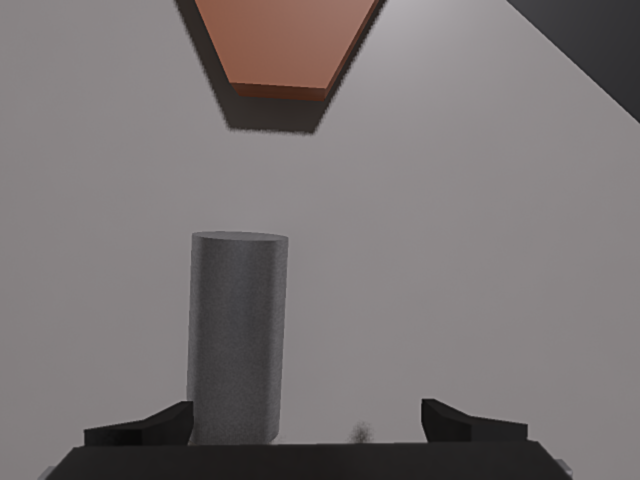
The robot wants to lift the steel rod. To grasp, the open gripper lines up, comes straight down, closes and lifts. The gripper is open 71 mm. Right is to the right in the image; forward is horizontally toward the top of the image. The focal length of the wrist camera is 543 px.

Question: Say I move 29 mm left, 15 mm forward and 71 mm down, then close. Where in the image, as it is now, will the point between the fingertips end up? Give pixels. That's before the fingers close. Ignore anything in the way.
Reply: (240, 313)

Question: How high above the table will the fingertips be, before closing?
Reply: 14 mm

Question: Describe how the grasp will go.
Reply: It's held firmly, and lifts cleanly.

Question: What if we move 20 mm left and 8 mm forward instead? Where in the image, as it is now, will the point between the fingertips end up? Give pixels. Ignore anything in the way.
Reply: (242, 387)

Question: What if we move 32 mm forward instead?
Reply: (307, 309)

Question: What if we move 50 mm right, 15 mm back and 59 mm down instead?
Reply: (424, 387)

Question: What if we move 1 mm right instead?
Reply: (312, 411)

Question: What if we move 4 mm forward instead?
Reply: (307, 400)

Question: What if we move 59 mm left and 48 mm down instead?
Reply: (158, 364)

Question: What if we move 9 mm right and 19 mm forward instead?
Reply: (336, 351)
